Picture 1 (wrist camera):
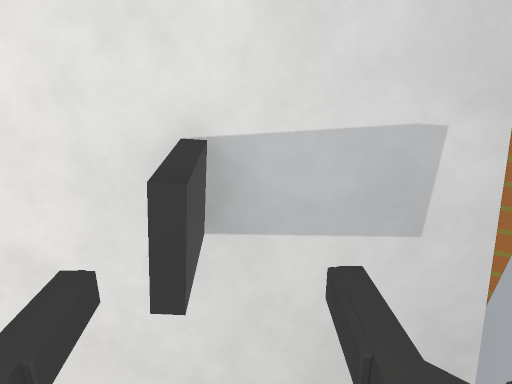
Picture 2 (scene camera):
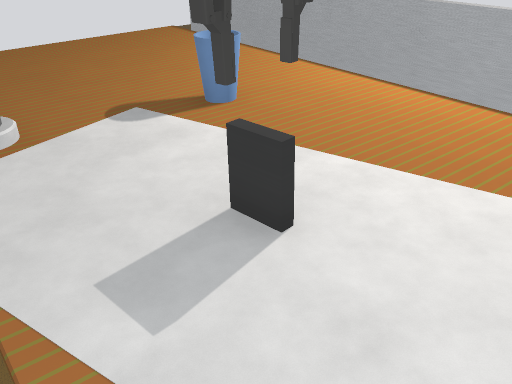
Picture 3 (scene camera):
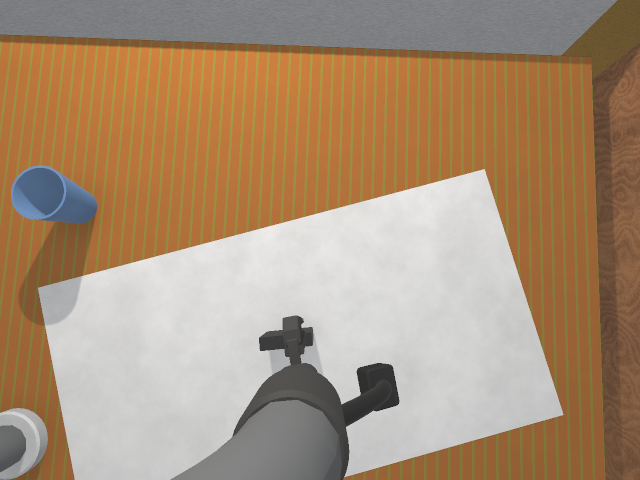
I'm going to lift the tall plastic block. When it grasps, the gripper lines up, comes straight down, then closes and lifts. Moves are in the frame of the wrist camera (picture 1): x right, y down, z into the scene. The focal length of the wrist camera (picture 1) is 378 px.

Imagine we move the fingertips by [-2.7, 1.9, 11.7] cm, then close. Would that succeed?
Yes
